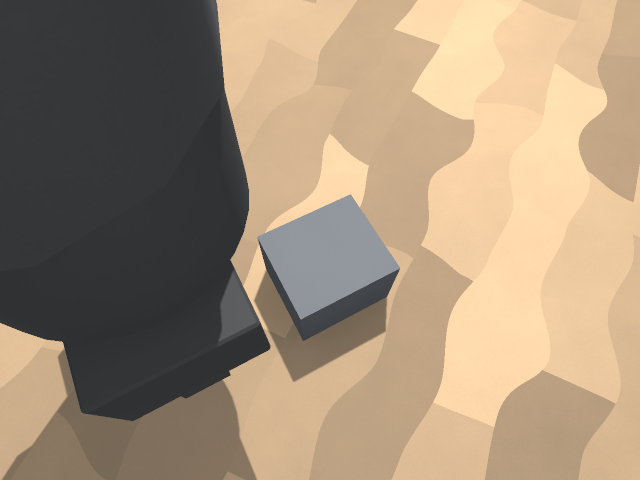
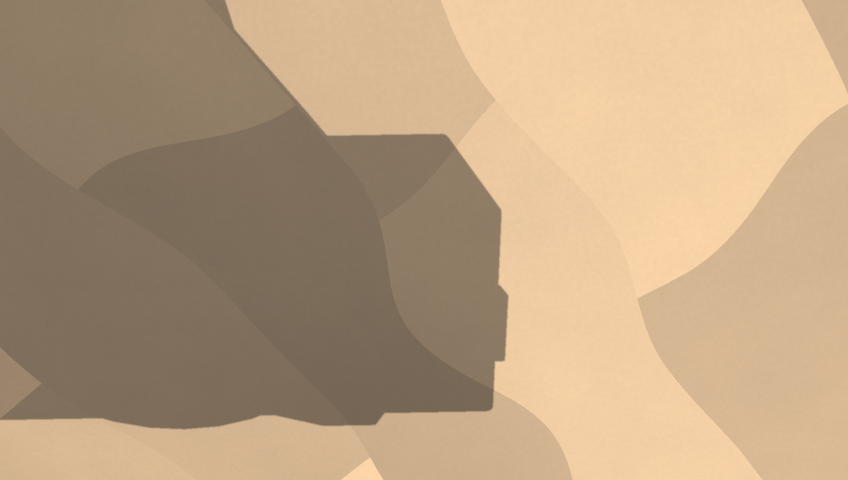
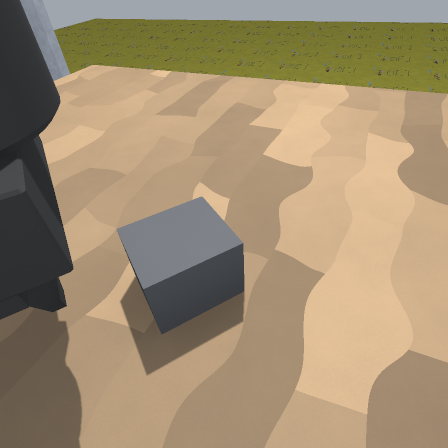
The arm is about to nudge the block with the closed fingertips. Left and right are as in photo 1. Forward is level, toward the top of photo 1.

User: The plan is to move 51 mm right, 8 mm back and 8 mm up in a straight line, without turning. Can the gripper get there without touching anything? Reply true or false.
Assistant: false
